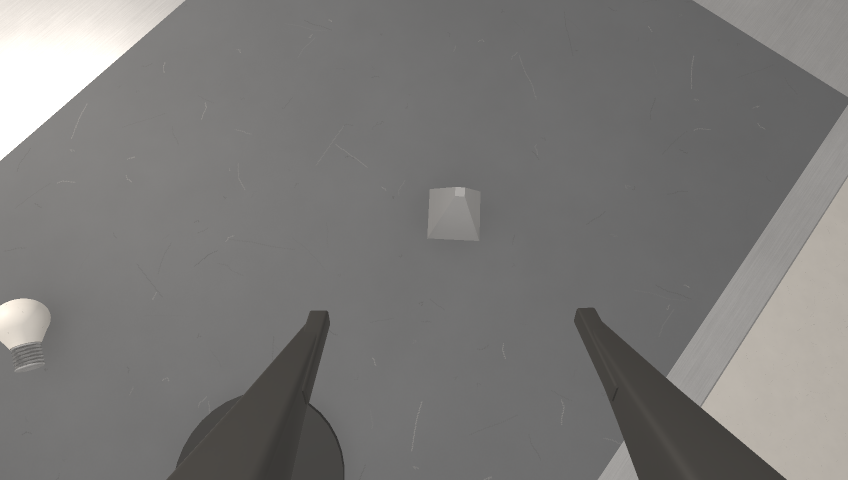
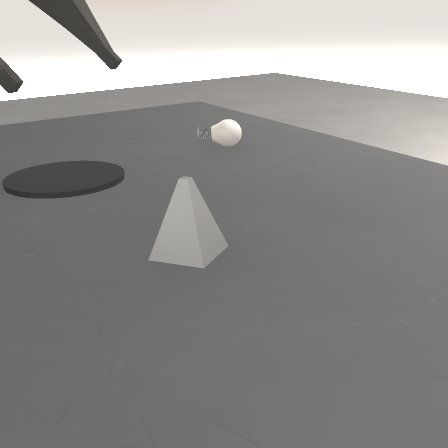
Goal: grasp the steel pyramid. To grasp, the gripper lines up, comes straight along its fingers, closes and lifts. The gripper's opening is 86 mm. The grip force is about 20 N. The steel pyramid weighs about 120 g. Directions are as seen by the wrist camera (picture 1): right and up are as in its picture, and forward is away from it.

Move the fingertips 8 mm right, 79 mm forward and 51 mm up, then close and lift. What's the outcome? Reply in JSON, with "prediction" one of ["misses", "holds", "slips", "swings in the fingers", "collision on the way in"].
{"prediction": "holds"}
